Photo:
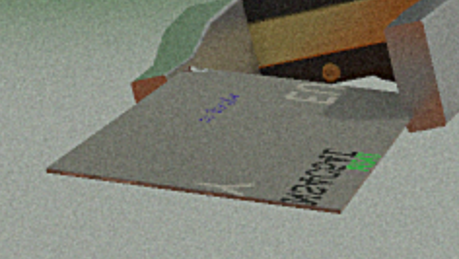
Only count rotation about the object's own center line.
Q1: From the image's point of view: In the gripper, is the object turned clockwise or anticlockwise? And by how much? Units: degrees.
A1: clockwise, 18.4°
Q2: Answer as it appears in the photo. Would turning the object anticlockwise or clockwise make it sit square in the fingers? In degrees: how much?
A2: anticlockwise, 18.4°
